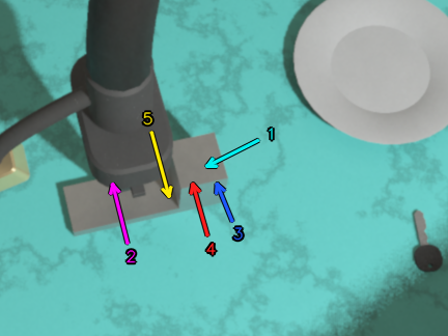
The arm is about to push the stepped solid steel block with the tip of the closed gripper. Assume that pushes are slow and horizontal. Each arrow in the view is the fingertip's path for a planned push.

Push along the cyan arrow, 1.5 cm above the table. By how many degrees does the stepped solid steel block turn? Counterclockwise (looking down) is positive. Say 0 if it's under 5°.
0
